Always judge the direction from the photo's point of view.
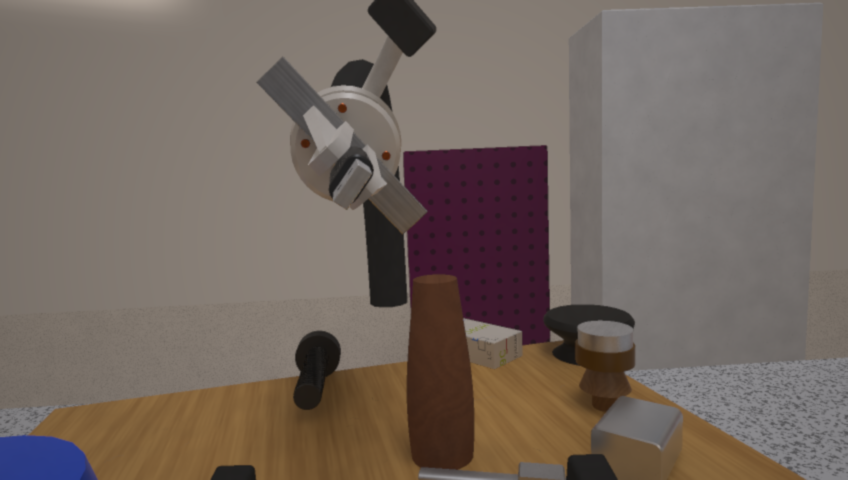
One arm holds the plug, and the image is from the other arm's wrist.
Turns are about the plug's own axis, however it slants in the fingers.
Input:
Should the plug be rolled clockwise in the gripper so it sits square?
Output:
Yes
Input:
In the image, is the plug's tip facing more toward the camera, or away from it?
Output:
Toward
